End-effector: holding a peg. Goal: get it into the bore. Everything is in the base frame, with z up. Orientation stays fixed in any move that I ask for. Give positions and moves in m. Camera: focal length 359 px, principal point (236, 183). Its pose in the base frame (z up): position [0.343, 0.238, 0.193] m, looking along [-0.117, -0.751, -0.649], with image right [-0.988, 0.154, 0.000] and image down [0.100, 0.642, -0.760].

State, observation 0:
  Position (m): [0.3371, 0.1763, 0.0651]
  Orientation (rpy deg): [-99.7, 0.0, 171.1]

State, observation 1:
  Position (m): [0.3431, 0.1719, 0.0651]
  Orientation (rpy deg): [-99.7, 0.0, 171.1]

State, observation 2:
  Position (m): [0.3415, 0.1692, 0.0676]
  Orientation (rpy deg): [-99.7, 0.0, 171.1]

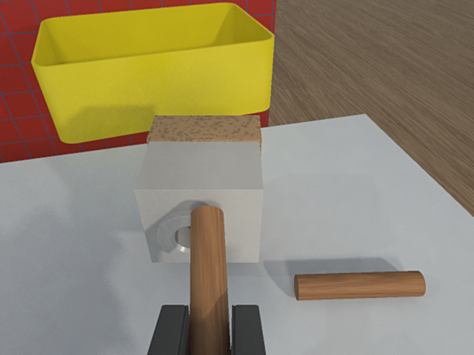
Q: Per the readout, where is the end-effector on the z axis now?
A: 0.0676 m

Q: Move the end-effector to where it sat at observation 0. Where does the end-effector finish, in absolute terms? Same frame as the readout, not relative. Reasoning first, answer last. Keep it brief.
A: Now at [0.3415, 0.1692, 0.0676]
Move by [-0.0044, 0.0071, -0.0025]
x: 0.3415 - 0.0044 = 0.3371
y: 0.1692 + 0.0071 = 0.1763
z: 0.0676 - 0.0025 = 0.0651
Final answer: [0.3371, 0.1763, 0.0651]
